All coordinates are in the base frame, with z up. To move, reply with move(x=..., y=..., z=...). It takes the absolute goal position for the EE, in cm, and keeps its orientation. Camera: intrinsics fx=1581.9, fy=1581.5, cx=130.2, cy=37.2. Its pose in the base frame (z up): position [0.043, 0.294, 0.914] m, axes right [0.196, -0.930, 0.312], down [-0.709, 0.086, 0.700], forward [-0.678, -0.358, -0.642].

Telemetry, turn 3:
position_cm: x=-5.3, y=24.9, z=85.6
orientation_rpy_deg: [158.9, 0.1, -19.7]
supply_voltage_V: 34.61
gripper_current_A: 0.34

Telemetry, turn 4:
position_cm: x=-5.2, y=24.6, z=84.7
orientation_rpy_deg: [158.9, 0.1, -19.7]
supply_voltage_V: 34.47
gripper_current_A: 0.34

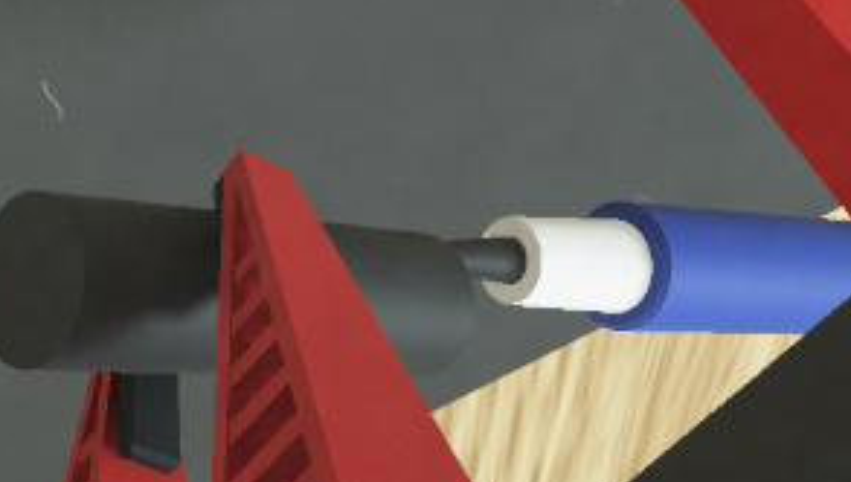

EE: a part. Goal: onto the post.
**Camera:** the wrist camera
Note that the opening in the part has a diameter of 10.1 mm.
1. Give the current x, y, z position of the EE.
x=-5.2, y=24.6, z=84.7
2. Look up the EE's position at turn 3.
x=-5.3, y=24.9, z=85.6
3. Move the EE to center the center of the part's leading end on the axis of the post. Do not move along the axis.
move(x=-5.1, y=24.6, z=84.3)
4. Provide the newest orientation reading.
[158.9, 0.1, -19.7]
